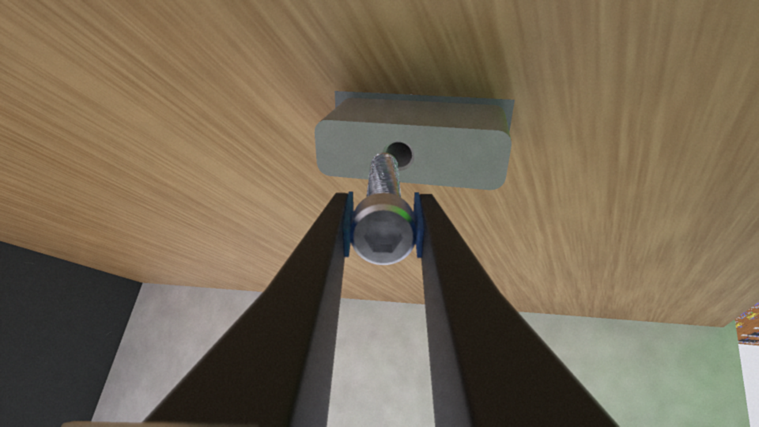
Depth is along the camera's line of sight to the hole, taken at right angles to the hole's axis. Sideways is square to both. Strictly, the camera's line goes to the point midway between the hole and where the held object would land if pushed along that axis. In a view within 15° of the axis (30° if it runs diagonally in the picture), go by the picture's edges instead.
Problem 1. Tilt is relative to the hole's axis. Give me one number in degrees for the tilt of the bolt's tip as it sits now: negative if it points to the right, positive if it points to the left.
+7°
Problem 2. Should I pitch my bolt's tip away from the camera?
No.
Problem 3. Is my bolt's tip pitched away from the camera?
Yes.
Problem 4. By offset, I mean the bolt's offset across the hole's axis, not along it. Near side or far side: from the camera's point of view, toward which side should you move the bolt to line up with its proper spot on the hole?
Far side
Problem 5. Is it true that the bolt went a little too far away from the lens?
No
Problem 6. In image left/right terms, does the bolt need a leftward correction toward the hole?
No
